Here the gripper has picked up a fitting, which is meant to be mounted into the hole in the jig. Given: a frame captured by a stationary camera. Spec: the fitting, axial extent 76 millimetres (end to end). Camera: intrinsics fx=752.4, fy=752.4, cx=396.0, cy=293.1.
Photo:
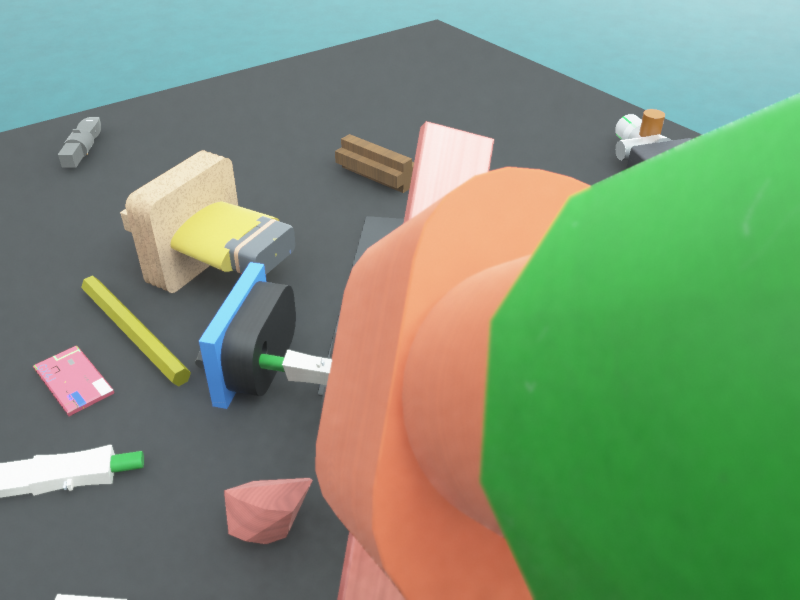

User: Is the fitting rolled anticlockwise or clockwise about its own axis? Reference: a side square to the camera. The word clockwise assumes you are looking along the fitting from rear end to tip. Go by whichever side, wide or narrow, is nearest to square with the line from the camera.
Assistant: Clockwise
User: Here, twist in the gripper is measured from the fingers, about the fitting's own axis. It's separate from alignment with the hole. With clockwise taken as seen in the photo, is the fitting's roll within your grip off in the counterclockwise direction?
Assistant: No
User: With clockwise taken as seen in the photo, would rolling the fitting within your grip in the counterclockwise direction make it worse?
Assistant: No
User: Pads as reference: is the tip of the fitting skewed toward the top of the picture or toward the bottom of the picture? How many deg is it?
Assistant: 0.0 deg
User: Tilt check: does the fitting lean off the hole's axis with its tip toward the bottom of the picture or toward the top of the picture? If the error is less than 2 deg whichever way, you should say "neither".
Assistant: neither
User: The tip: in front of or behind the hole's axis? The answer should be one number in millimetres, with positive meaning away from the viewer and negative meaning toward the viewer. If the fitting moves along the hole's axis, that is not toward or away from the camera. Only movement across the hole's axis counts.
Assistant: -1.7
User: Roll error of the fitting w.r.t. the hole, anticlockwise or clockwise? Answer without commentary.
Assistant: Anticlockwise
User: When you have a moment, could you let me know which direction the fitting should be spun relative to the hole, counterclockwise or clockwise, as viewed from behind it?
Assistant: Clockwise
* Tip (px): (261, 360)
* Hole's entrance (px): (264, 349)
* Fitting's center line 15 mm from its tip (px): (298, 367)
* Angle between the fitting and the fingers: 66.9 deg
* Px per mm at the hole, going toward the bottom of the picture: 2.6
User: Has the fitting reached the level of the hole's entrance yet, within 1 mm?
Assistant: Yes
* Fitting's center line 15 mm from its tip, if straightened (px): (298, 367)
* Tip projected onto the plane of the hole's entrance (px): (261, 360)
